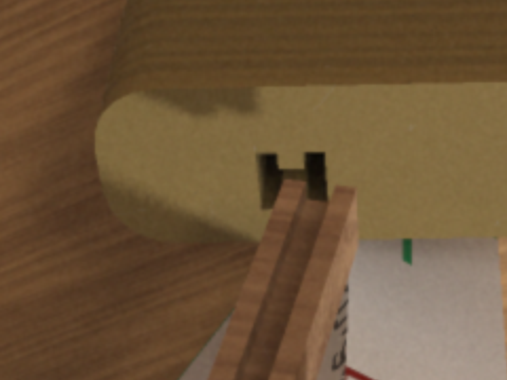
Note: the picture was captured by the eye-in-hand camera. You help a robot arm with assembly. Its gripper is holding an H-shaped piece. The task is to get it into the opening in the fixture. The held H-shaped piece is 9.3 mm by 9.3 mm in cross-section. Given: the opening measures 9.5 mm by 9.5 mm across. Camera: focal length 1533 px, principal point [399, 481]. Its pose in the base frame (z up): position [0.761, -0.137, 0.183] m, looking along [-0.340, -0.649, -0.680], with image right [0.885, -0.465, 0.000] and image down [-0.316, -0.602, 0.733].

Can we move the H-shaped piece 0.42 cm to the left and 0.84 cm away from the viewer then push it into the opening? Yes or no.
No. Swing the H-shaped piece's tail end 9.9° to the right, pivoting on its tip. Then make that move, and slide it straight in.
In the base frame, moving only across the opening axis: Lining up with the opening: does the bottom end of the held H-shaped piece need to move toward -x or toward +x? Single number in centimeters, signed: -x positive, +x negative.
+0.81
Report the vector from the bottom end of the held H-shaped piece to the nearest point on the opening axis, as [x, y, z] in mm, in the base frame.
[-8.1, -4.7, 0.0]
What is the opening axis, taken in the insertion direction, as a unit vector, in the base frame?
[0.00, 0.00, -1.00]
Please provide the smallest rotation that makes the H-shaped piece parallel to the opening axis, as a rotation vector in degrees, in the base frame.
[5, 8, 0]
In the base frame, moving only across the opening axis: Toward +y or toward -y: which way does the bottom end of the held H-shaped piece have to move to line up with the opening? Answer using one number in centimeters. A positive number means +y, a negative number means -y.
-0.47
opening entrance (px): [292, 181]
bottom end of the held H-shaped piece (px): [322, 212]
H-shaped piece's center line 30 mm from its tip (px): [267, 368]
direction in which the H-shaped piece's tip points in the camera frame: [0.17, -0.71, 0.68]
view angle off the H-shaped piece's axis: 38.2°
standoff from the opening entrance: 1.76 cm
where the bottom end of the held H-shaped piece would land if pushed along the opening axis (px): [326, 132]
